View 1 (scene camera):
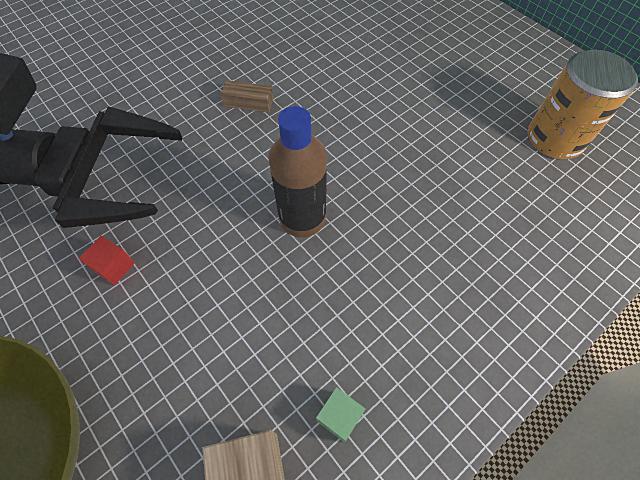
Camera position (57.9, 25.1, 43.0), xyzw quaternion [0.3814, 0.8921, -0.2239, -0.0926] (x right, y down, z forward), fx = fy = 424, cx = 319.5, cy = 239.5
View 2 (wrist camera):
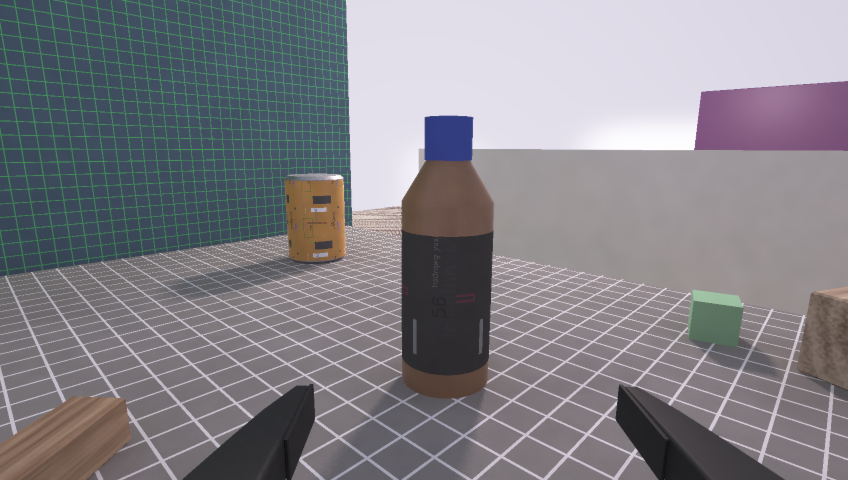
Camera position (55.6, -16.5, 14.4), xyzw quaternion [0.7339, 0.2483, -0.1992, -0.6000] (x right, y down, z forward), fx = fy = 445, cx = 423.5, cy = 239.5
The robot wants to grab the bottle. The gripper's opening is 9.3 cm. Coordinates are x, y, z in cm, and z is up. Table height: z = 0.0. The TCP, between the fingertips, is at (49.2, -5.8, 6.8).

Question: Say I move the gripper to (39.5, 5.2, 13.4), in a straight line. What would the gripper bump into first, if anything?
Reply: Nothing
